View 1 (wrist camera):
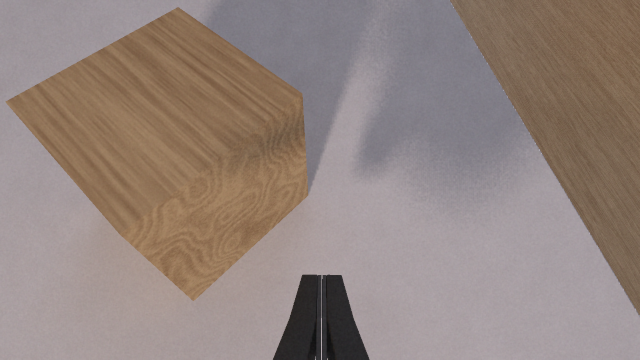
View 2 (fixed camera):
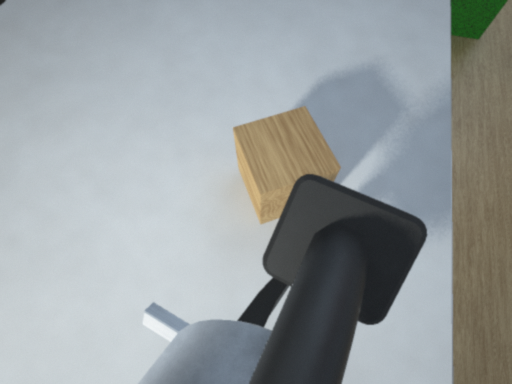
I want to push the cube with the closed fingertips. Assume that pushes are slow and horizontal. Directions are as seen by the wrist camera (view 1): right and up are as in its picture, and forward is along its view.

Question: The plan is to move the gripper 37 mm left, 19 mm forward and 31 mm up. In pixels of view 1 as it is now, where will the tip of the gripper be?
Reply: (208, 180)

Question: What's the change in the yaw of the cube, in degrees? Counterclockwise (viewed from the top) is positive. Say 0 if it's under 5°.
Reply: 0

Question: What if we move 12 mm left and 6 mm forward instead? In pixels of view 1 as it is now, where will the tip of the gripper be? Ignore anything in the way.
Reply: (279, 285)

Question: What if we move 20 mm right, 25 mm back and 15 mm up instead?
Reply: (418, 254)

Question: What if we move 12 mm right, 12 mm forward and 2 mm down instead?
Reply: (359, 287)
